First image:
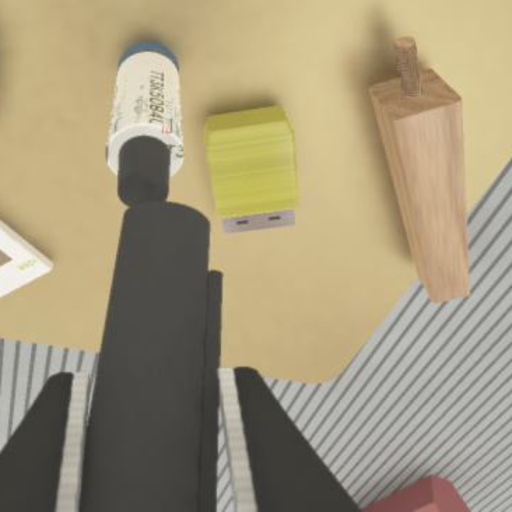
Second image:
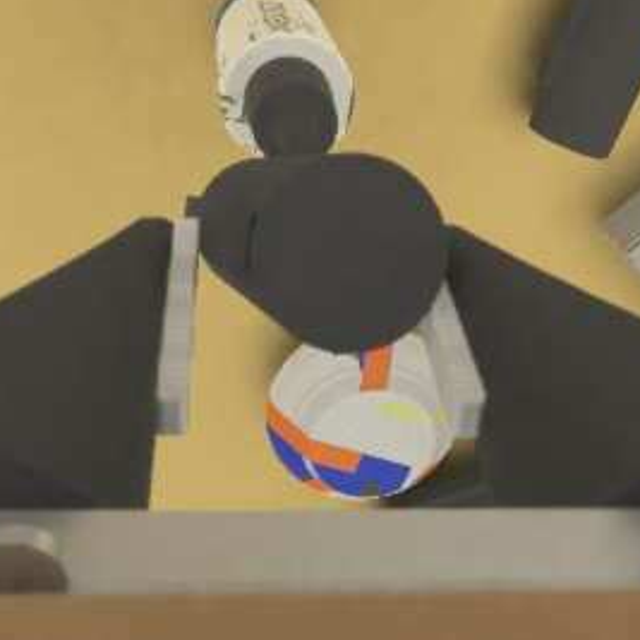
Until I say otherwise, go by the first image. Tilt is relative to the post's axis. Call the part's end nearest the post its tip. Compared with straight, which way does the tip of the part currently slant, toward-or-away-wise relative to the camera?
Toward the camera
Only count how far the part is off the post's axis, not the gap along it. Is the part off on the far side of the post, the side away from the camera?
No
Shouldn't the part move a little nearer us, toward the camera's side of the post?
No
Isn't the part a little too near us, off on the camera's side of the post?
Yes
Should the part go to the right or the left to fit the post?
It should go to the left.
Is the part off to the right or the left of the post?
It's off to the right.
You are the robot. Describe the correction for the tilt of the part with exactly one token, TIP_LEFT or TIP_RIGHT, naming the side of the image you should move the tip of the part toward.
TIP_LEFT
